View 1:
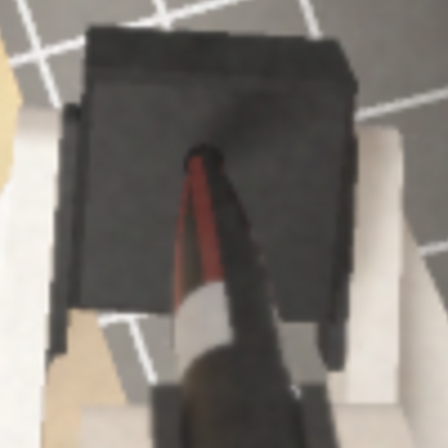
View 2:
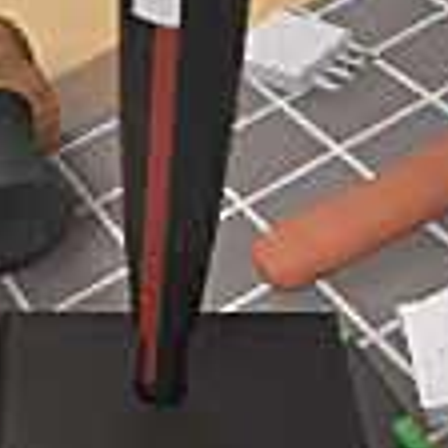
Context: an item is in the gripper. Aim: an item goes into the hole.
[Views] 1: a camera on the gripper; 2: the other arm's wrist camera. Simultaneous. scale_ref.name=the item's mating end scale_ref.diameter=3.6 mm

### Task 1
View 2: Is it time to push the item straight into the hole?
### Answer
Yes. It's lined up and straight, so guide it straight in.
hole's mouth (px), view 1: (204, 163)
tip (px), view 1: (204, 165)
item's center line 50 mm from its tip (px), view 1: (241, 442)
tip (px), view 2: (160, 381)
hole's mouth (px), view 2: (160, 385)
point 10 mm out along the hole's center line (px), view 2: (166, 286)
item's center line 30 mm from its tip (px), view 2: (180, 50)
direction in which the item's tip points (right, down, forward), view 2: [-0.03, 0.87, 0.48]
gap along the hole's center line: 0.4 mm
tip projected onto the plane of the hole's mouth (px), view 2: (160, 385)
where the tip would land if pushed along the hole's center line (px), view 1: (204, 163)
